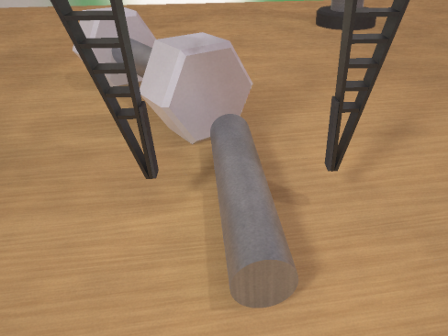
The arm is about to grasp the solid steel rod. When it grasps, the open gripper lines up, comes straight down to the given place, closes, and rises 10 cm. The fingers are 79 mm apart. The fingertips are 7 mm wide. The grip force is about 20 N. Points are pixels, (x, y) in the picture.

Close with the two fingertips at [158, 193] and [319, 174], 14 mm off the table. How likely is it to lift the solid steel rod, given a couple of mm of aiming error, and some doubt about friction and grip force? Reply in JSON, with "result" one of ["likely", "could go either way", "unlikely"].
{"result": "could go either way"}
